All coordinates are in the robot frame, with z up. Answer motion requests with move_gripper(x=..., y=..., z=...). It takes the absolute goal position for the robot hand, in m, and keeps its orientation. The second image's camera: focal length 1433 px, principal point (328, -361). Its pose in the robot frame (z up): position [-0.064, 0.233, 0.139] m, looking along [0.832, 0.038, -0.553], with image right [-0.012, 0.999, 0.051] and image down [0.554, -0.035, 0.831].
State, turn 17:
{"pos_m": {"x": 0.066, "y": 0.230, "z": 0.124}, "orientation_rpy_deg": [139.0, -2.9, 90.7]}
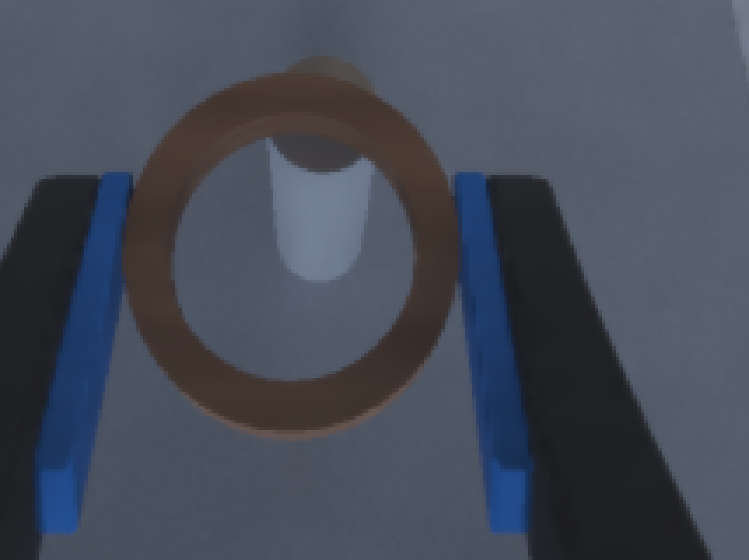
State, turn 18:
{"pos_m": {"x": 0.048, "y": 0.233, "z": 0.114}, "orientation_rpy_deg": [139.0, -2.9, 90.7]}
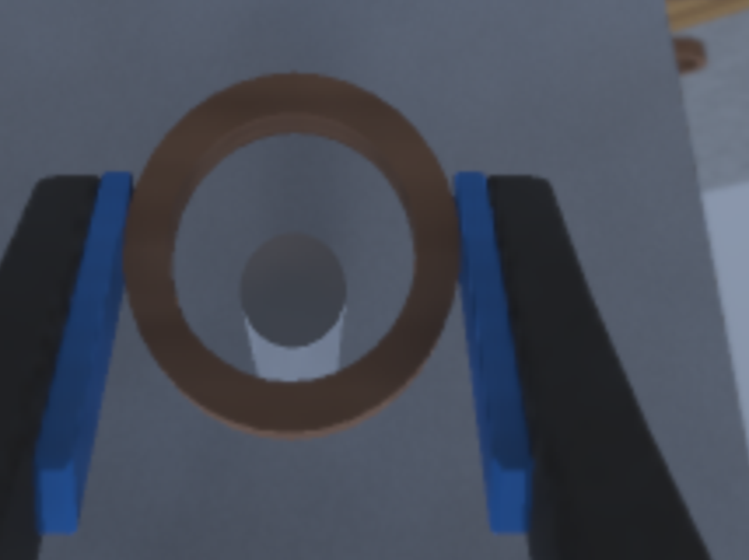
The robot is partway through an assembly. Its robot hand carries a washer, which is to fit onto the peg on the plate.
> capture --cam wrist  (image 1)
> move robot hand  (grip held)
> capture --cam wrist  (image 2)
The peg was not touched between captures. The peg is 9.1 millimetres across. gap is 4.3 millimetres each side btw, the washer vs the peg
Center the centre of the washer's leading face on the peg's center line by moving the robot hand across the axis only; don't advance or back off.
move_gripper(x=0.048, y=0.233, z=0.113)
